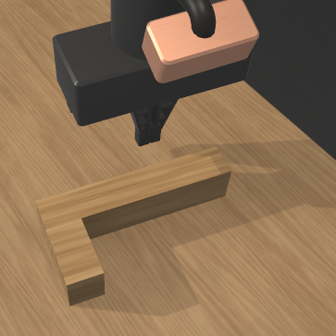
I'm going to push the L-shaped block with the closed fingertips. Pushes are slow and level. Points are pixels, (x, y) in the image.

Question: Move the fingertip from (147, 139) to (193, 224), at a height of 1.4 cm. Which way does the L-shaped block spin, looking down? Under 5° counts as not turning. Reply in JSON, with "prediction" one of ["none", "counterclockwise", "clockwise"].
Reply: {"prediction": "clockwise"}
